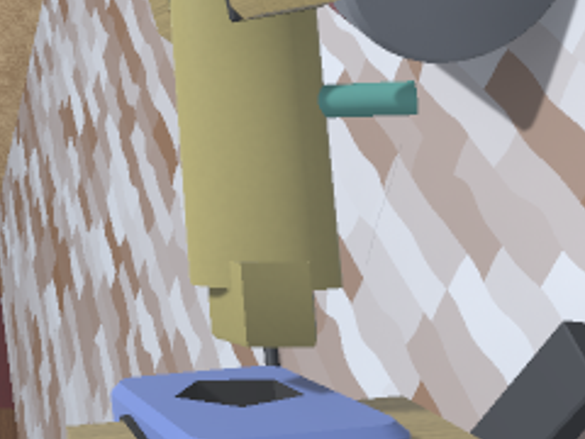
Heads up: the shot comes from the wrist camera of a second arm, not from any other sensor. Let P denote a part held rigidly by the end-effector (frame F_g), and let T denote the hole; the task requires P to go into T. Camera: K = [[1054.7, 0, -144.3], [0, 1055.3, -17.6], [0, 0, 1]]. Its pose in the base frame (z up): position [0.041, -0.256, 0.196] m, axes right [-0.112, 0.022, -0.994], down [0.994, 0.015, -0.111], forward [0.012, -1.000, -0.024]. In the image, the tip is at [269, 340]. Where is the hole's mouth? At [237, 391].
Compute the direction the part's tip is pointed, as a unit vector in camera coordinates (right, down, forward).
[0.02, 0.99, -0.16]
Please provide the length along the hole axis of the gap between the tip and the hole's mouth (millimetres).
5.1
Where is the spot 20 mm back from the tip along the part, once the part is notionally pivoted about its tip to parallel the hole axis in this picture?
[244, 159]
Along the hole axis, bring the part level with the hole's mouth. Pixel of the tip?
[275, 387]
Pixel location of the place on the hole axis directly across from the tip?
[231, 343]
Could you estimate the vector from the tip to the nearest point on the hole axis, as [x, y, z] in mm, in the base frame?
[0.8, 0.1, 4.2]
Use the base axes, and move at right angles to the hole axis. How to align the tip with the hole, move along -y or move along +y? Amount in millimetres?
0.1 mm +y
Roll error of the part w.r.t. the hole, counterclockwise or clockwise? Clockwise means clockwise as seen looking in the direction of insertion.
Clockwise
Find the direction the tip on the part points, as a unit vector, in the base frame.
[0.98, 0.18, -0.13]
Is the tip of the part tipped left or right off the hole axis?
Left
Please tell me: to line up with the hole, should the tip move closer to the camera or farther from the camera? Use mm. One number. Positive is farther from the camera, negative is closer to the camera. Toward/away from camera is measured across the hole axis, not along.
-1.6
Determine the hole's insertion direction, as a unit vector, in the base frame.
[0.97, 0.18, -0.18]
